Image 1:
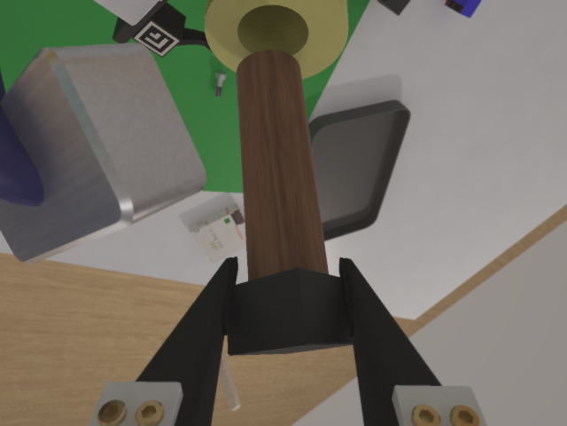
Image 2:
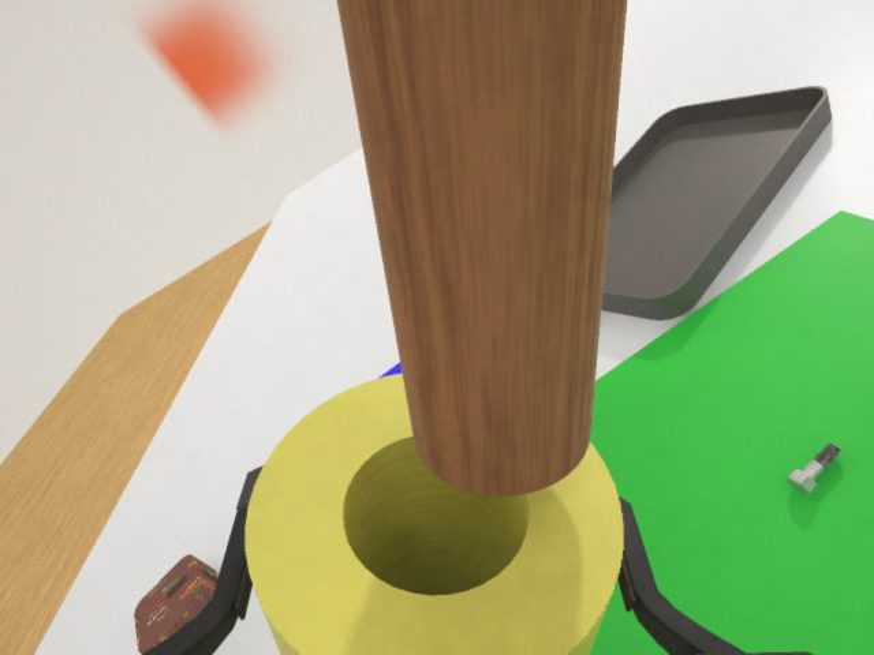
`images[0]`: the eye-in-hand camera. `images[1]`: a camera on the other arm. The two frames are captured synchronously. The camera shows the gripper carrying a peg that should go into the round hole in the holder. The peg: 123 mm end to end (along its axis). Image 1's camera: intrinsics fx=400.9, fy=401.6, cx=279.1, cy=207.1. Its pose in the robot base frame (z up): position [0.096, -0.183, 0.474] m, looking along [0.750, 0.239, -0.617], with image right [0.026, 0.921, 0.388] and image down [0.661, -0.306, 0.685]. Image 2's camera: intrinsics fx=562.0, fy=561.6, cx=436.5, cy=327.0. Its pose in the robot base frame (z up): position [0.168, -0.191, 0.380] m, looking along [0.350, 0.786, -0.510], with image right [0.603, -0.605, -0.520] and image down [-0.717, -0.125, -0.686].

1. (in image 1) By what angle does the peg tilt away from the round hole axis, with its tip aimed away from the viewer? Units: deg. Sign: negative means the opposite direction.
2

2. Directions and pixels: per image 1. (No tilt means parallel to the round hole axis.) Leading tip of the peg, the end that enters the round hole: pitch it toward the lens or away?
Toward the lens

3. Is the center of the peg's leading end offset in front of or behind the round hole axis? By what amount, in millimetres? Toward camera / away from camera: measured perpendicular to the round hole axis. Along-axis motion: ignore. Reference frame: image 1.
14 mm behind

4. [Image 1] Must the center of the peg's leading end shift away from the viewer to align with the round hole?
No
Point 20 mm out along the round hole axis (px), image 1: (272, 70)
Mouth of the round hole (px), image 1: (273, 34)
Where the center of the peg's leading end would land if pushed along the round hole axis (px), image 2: (496, 460)
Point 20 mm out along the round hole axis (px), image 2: (435, 424)
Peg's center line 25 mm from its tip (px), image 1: (272, 118)
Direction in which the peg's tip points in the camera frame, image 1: [-0.09, -0.92, 0.38]
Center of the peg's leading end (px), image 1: (268, 73)
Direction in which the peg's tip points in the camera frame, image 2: [0.10, 0.81, 0.58]

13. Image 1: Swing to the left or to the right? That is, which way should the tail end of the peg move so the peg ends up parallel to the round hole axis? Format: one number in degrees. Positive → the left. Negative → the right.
6
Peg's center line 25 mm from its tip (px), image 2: (494, 304)
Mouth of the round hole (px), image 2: (435, 503)
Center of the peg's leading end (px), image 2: (500, 424)
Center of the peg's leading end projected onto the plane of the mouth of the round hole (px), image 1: (268, 57)

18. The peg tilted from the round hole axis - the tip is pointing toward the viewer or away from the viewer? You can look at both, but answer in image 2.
Toward
